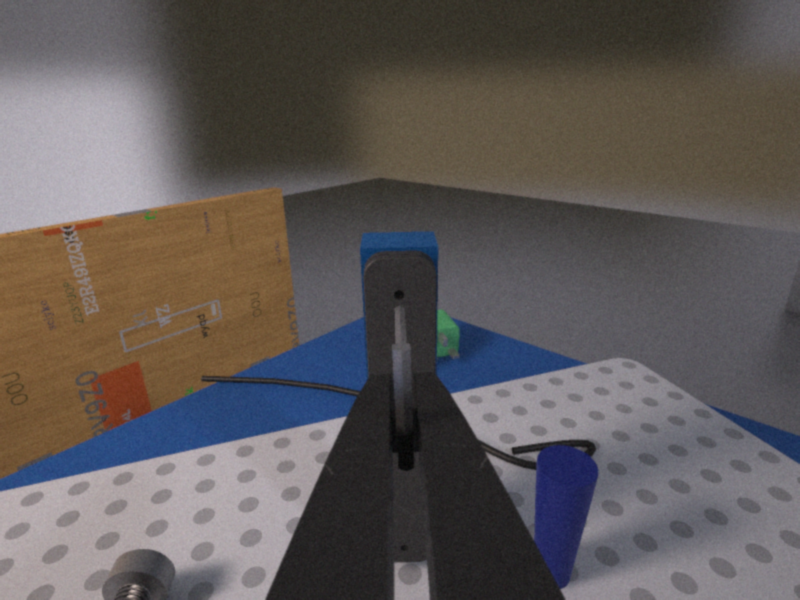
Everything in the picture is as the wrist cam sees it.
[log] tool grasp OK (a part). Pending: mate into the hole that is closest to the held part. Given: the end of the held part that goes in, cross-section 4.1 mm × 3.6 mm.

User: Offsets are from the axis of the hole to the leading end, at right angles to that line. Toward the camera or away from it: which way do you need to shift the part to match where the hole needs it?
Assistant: Away
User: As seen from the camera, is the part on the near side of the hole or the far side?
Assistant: near
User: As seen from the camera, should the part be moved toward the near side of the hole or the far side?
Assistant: far
